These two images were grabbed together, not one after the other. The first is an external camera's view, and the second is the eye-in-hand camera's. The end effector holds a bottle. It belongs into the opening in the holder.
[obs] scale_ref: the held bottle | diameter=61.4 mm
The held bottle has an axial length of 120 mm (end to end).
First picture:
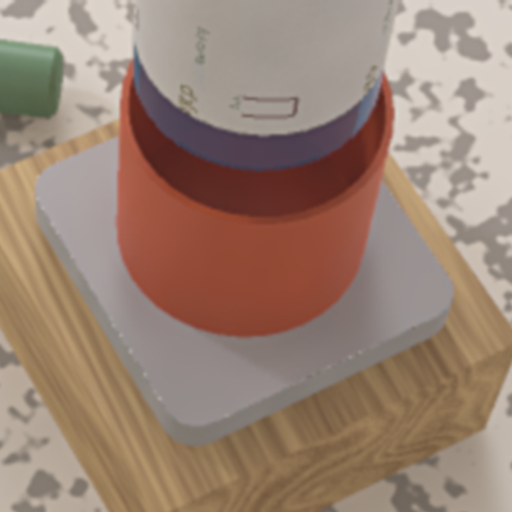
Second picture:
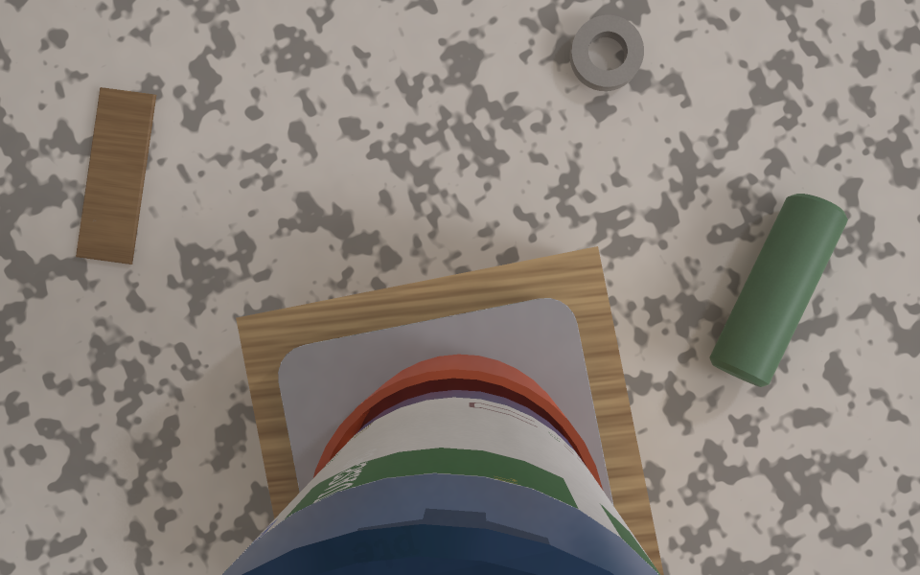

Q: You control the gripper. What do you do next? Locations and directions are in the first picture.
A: It's lined up and straight, so push it straight in.
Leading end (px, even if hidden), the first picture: (256, 70)
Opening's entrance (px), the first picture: (257, 107)
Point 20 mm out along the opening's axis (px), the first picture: (264, 57)
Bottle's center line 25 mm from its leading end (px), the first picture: (264, 4)
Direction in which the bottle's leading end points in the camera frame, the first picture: [-0.02, 0.39, 0.92]
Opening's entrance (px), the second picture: (456, 519)
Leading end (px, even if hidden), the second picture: (458, 531)
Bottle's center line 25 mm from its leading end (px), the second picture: (455, 569)
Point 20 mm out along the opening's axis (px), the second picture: (453, 545)
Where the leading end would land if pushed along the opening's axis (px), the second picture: (460, 513)
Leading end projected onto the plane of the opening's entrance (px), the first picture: (251, 105)
